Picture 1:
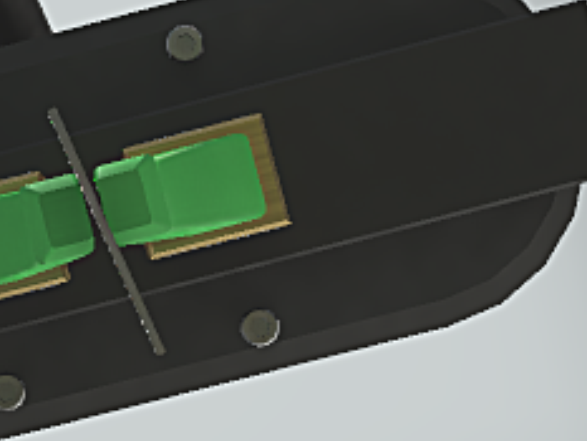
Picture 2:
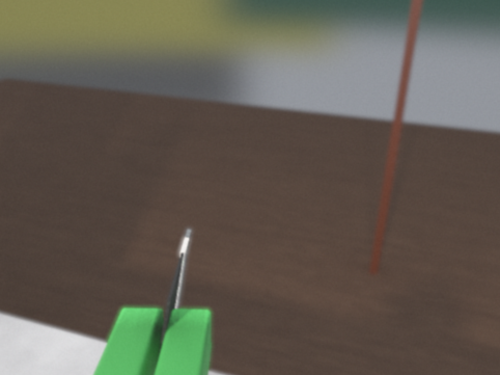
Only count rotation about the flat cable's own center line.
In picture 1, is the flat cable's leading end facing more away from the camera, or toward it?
toward
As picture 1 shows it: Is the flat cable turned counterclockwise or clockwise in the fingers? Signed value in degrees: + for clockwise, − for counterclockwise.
-10
